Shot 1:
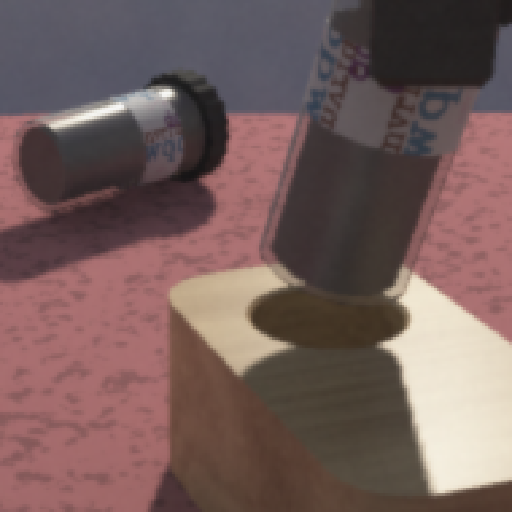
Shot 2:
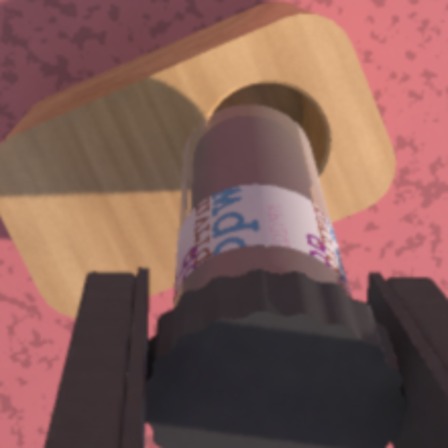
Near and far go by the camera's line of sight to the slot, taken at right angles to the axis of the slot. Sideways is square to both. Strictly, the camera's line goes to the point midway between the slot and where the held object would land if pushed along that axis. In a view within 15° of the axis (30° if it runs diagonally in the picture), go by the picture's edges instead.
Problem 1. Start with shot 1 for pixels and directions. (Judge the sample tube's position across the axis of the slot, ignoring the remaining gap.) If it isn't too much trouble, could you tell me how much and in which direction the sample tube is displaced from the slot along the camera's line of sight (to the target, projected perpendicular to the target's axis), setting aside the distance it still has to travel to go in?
5.0 mm toward the camera
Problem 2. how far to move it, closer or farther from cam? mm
farther, 5.0 mm
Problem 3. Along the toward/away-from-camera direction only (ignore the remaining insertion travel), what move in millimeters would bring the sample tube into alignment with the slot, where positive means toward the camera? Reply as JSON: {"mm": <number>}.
{"mm": -5.0}
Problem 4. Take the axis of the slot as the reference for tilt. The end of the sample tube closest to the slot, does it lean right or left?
It leans left.
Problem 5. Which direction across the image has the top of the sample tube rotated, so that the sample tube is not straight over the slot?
Right
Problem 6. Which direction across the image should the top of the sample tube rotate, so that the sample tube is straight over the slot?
Left
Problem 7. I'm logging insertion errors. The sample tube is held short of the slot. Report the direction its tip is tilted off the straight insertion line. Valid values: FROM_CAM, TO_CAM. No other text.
FROM_CAM
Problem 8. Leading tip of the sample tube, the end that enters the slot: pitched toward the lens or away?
Away
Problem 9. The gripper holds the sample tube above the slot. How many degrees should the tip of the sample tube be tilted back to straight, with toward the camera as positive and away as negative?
+3°
